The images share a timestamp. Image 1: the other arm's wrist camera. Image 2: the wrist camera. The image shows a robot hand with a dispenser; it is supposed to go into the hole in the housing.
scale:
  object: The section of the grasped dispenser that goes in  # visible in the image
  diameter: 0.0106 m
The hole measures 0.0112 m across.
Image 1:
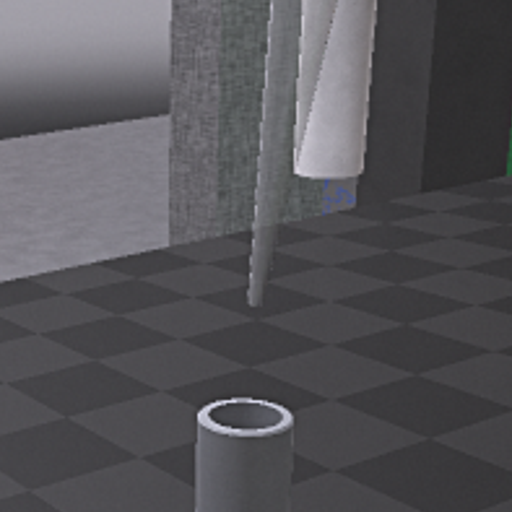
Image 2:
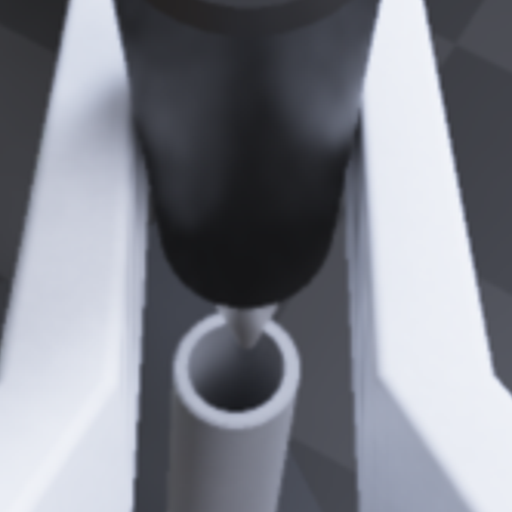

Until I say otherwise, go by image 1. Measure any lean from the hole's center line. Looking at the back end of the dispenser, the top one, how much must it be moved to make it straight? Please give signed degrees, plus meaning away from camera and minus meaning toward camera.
-14.1°

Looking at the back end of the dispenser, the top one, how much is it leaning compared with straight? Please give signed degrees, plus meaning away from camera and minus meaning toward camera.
+14.1°

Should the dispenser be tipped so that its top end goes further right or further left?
left

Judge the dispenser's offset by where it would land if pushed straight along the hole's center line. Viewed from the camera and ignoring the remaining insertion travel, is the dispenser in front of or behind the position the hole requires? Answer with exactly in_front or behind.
behind

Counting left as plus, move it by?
0.8 mm

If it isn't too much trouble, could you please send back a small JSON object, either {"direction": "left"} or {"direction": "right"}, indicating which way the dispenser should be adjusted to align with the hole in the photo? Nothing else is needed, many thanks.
{"direction": "left"}
